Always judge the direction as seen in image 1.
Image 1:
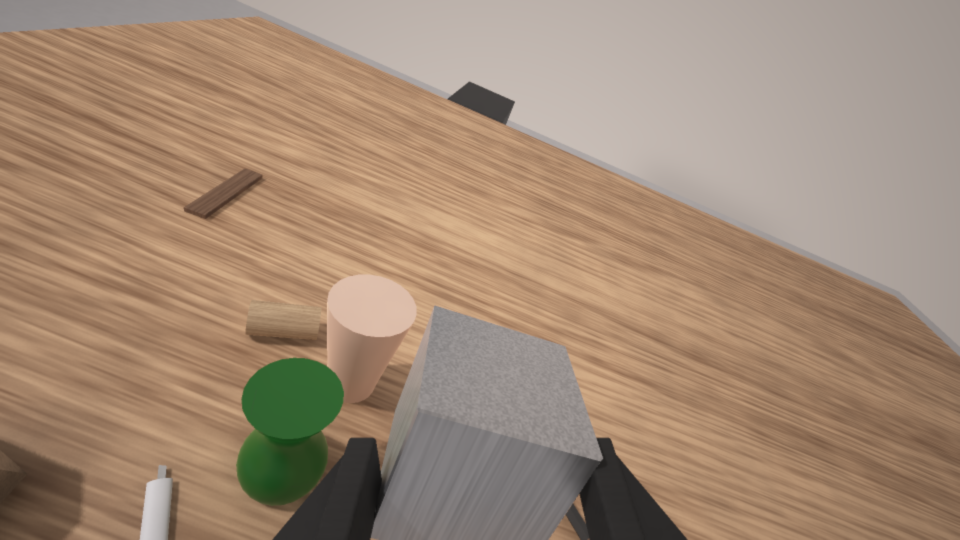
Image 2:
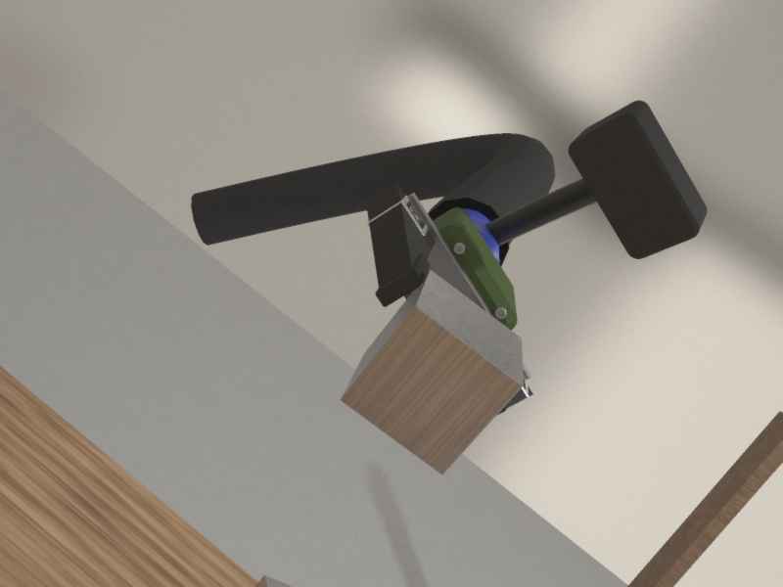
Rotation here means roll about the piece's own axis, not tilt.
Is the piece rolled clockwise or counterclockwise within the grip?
clockwise
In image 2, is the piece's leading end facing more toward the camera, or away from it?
toward
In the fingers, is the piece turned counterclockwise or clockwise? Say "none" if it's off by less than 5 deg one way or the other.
clockwise
